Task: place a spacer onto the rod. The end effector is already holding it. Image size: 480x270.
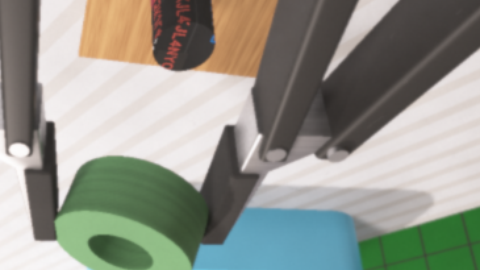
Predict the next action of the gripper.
Swing the spacer's tail end 18.6° right and 4.1° away from the camera, pivoting on its leading end. Move the spacer 16.6 mm right and 10.0 mm towards the camera. Then guide it straight on.
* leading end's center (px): [139, 201]
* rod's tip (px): [183, 48]
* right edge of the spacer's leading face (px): [208, 216]
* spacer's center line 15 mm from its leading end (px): [125, 239]
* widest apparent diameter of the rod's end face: 64 px
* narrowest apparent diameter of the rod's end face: 47 px
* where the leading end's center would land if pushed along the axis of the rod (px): [136, 75]
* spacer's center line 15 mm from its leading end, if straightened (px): [140, 242]
